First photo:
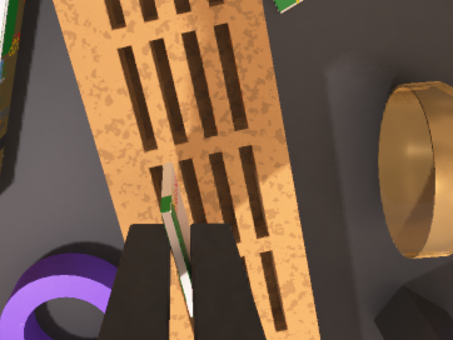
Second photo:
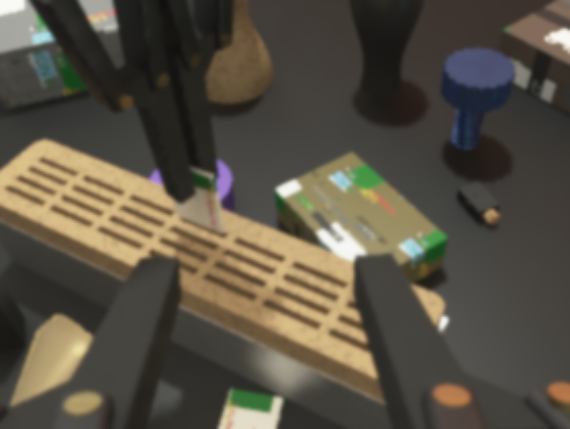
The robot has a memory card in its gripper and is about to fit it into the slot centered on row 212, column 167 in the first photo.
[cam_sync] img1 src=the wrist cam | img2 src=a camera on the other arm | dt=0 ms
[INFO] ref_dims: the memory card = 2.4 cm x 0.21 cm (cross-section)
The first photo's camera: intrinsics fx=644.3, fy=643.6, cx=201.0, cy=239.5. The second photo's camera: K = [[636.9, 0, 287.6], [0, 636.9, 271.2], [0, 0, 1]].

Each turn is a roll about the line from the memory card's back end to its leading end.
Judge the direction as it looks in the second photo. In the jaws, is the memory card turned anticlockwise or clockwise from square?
Anticlockwise
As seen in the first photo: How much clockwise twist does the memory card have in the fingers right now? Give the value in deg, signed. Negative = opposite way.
-14
